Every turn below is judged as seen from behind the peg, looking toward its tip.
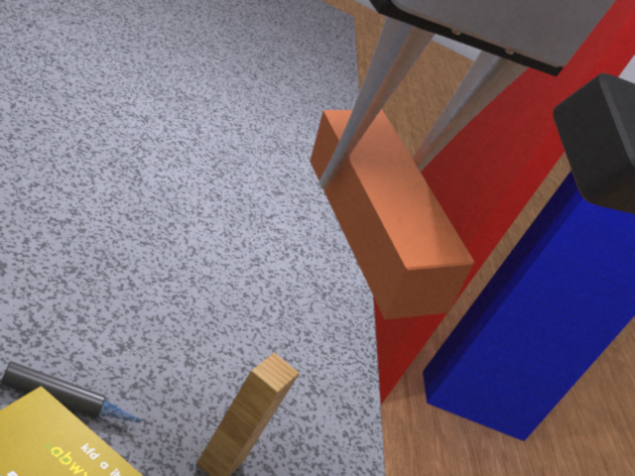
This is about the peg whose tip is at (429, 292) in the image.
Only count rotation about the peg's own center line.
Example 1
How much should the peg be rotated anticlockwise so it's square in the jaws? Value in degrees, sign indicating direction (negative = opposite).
17

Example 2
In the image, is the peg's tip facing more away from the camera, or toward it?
Toward

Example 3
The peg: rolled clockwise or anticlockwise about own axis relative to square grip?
Clockwise
